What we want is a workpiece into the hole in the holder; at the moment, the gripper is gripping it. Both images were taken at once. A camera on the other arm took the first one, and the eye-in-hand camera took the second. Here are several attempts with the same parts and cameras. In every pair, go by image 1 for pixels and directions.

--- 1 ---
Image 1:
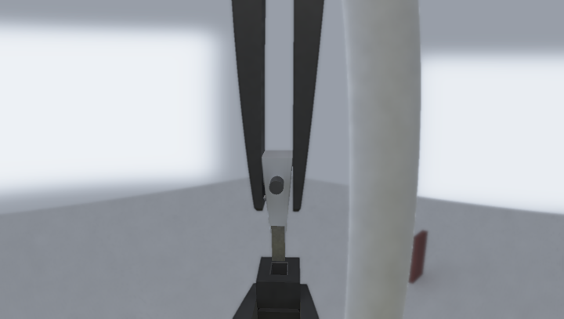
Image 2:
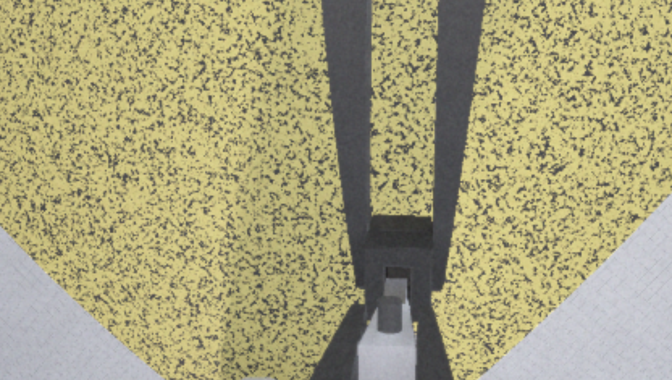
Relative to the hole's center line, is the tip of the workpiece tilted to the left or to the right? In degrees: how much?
0.0 degrees

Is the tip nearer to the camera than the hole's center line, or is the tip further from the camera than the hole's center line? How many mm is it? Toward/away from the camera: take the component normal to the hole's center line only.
0.0 mm

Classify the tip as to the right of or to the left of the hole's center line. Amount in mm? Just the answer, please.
0.0 mm

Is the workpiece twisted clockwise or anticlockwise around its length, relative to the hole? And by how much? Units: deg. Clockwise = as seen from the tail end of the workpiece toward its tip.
0.0 degrees

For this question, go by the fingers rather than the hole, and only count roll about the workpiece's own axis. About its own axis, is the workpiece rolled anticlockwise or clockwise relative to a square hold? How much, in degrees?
0.0 degrees

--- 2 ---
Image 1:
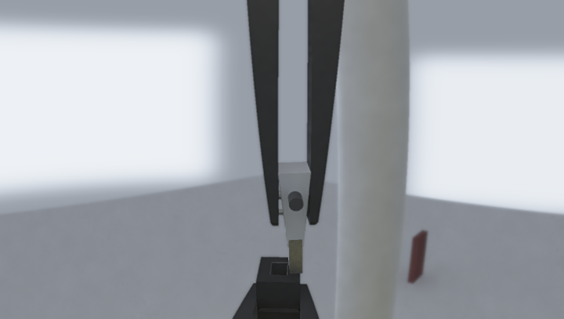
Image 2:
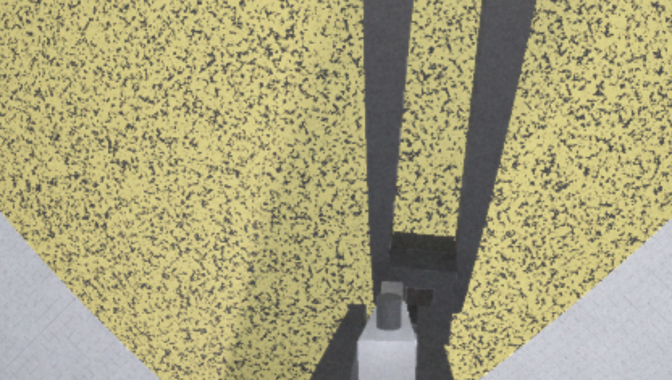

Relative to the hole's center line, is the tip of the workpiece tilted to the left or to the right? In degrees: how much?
Right, 1.4 degrees

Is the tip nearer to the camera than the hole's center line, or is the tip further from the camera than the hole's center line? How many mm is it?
Nearer, 2.7 mm

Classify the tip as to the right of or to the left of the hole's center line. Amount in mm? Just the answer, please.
Right, 6.1 mm

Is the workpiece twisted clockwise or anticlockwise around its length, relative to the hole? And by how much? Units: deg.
Anticlockwise, 4.1 degrees

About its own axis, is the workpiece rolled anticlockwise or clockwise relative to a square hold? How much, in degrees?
0.0 degrees

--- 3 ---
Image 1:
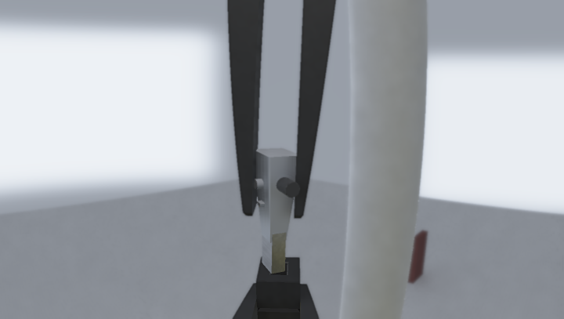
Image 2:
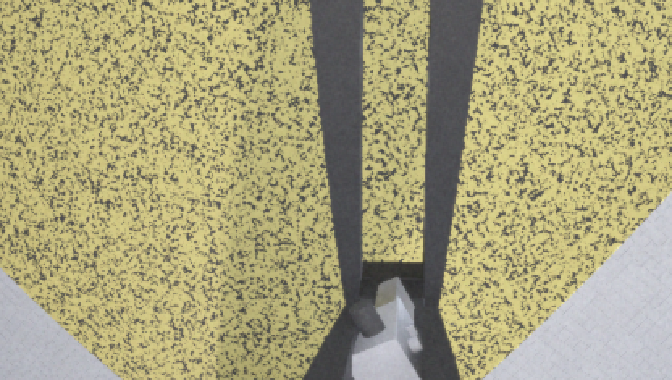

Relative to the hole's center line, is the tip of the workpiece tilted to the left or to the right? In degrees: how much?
Left, 2.1 degrees

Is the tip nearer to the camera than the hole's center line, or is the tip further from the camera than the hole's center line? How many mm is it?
Nearer, 14.0 mm

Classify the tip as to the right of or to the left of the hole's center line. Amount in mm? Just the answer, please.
Left, 2.1 mm

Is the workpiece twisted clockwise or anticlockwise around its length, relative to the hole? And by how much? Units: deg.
Anticlockwise, 27.3 degrees

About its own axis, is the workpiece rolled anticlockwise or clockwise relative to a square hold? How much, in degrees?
Anticlockwise, 27.3 degrees

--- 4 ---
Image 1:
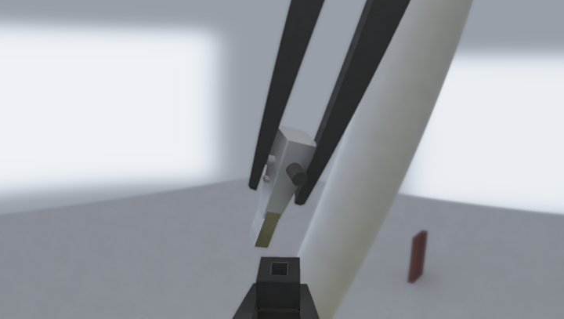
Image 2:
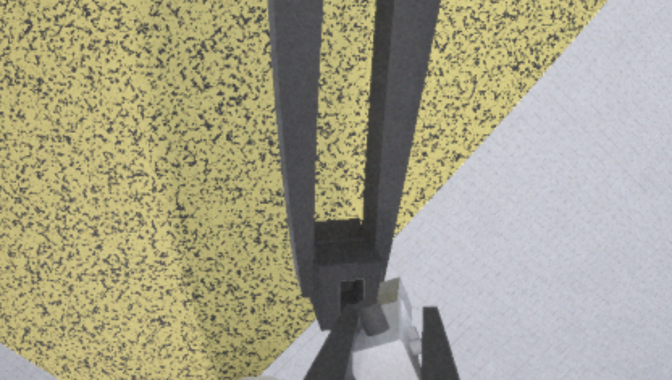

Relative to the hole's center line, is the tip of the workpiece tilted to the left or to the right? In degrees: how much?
Left, 18.6 degrees

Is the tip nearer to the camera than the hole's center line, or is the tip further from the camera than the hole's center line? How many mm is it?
Nearer, 8.7 mm

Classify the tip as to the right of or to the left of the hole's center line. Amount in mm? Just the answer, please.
Left, 7.2 mm

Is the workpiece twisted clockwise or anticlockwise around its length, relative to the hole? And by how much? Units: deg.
Anticlockwise, 20.3 degrees

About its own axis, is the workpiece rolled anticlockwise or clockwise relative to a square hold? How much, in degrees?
Anticlockwise, 20.3 degrees

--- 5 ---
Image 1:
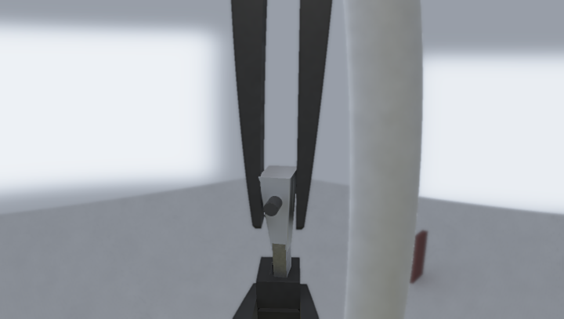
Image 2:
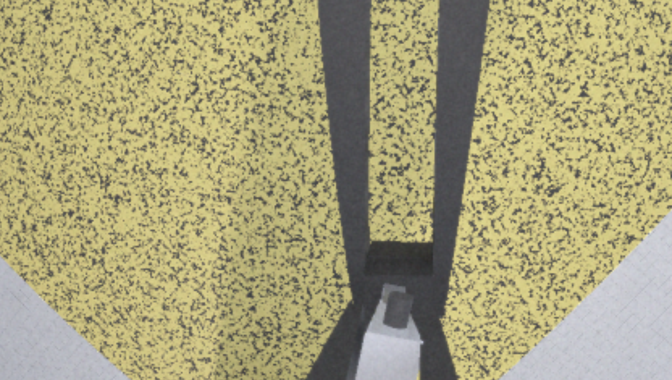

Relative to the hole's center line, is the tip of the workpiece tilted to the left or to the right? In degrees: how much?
Right, 1.5 degrees

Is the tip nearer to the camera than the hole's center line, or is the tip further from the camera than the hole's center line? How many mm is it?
Nearer, 3.5 mm

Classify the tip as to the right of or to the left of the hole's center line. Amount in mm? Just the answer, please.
Right, 1.4 mm

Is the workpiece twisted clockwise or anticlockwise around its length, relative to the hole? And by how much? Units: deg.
Clockwise, 11.1 degrees

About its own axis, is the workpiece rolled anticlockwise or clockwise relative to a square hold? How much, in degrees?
Clockwise, 11.0 degrees
